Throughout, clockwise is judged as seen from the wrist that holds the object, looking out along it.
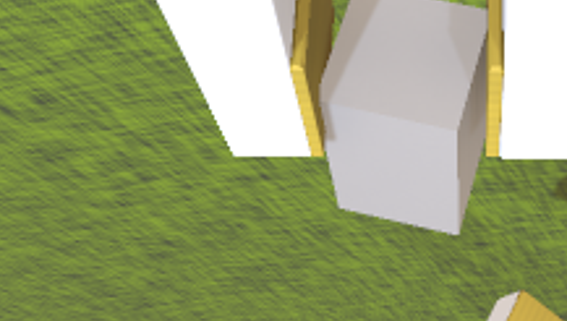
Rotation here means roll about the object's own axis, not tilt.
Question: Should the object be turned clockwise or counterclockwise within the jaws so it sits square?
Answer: counterclockwise
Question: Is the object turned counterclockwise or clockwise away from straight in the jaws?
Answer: clockwise
